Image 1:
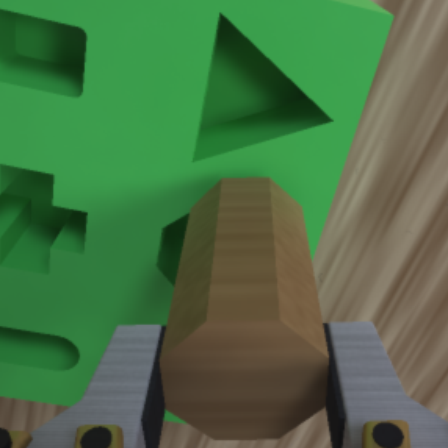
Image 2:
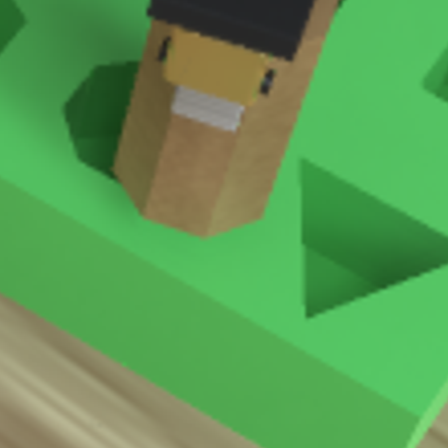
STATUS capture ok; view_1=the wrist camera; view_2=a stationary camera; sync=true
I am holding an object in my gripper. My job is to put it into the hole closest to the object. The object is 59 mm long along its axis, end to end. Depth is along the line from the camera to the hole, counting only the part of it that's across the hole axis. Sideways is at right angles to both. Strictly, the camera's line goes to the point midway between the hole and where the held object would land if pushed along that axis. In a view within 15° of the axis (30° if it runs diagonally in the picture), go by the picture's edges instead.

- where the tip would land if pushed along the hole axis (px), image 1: (246, 220)
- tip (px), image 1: (246, 227)
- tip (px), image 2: (195, 170)
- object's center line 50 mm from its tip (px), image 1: (245, 350)
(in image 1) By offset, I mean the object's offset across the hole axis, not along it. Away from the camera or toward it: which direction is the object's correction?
Away from the camera.
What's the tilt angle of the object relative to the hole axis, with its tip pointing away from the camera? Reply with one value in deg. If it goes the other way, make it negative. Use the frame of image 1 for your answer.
0
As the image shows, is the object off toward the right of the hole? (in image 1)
Yes
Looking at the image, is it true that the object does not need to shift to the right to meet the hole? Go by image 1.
Yes
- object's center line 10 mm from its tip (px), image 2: (204, 141)
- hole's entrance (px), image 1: (213, 257)
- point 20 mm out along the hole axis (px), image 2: (163, 65)
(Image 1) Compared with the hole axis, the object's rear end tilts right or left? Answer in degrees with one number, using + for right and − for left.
0
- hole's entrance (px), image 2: (147, 124)
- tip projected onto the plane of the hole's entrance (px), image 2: (192, 181)
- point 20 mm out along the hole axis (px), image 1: (208, 298)
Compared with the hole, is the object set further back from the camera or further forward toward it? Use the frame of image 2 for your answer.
Further forward
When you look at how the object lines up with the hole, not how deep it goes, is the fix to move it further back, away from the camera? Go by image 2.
Yes
